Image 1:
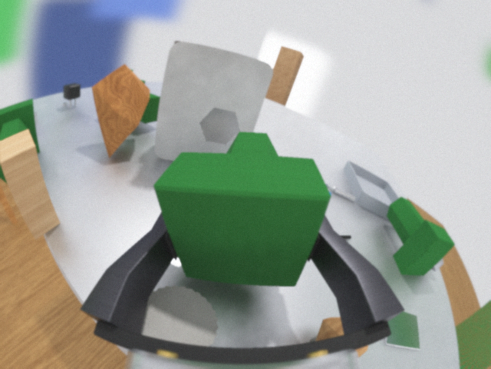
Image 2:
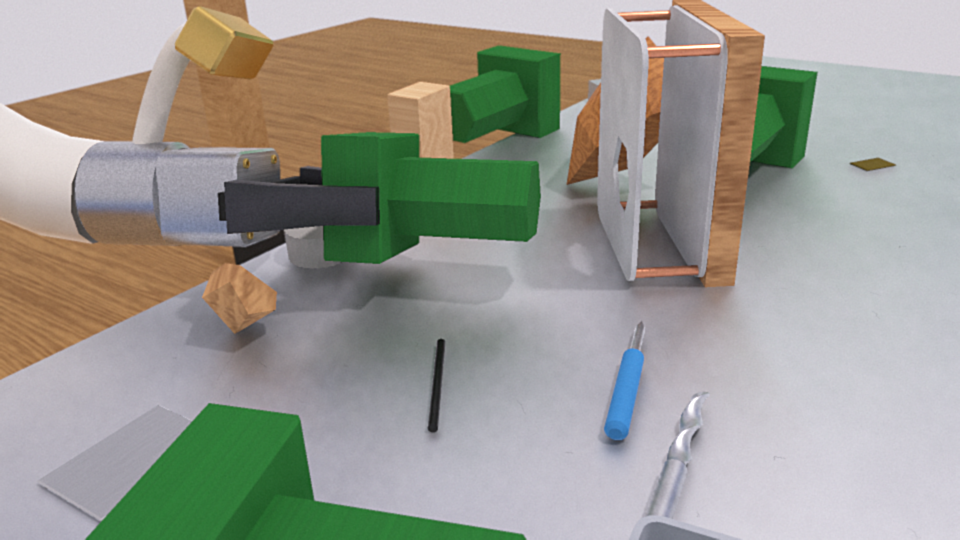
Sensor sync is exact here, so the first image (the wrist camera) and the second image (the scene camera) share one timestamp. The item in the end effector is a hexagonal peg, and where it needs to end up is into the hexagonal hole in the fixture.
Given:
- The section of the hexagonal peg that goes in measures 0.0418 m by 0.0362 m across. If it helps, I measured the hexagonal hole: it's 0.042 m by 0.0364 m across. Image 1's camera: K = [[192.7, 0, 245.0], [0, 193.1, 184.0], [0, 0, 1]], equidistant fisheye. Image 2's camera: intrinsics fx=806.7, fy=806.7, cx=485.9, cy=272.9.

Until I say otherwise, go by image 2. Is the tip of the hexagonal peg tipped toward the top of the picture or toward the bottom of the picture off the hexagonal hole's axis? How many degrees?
5 deg down

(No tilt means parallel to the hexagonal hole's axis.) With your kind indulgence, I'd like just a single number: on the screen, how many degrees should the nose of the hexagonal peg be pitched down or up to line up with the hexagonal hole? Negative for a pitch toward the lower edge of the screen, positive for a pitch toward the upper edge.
+5°

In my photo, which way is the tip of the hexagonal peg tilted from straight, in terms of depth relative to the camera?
Toward the camera

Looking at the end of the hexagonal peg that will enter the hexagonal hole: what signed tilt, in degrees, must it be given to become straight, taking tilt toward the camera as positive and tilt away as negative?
-15°

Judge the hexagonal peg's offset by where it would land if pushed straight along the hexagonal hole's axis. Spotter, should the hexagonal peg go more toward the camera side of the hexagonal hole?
No

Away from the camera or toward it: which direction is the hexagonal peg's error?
Toward the camera.

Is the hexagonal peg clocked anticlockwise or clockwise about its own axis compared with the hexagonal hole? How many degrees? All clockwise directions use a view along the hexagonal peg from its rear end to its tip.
16 deg anticlockwise
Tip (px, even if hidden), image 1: (252, 153)
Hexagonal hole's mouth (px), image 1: (220, 127)
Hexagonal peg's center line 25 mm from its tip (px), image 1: (250, 168)
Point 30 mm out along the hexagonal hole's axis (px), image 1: (222, 138)
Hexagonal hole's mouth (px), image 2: (620, 177)
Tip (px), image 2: (534, 200)
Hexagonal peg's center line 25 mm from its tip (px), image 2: (482, 198)
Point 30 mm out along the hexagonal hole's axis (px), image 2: (561, 180)
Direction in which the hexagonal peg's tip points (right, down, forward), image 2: [0.97, 0.06, -0.22]
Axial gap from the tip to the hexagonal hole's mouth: 46 mm
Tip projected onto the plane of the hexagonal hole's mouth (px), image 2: (630, 196)
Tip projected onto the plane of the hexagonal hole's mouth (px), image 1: (242, 132)

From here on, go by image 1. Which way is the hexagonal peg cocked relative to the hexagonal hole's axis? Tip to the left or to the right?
Right

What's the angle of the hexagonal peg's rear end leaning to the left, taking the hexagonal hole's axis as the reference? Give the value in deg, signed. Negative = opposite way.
+14
